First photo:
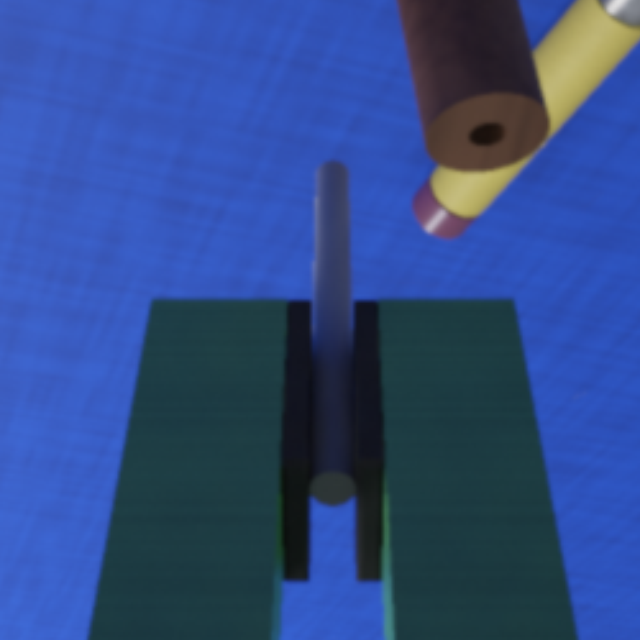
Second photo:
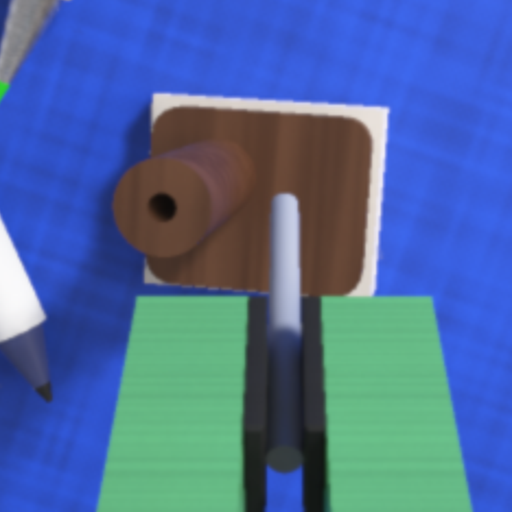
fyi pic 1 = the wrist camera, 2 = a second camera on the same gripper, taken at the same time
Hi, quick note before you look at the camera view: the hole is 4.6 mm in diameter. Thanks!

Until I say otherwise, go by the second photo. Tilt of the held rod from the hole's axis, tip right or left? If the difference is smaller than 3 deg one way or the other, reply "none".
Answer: Left
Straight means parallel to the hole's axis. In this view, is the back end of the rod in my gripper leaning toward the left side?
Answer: No
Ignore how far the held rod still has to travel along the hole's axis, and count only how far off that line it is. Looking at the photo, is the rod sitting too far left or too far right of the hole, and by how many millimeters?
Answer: Too far right, 19 mm
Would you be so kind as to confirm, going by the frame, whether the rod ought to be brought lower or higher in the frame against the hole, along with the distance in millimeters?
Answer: Lower, 1 mm
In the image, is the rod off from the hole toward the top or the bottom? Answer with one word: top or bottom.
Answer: top
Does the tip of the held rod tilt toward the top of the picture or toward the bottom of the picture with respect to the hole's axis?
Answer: Up
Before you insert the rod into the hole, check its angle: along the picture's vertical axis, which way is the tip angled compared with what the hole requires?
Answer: Up
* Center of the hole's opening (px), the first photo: (487, 134)
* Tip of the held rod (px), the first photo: (332, 175)
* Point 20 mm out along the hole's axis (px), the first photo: (519, 273)
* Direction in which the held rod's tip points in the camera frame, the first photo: [0.00, -0.52, 0.86]
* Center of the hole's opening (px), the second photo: (162, 207)
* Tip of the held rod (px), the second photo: (284, 205)
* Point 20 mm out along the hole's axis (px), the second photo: (129, 225)
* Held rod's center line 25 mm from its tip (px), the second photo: (284, 302)
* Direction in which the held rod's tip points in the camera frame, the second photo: [0.00, -0.52, 0.86]
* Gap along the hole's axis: 3 mm
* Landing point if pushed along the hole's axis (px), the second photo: (286, 202)
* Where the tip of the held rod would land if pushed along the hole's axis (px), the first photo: (329, 154)
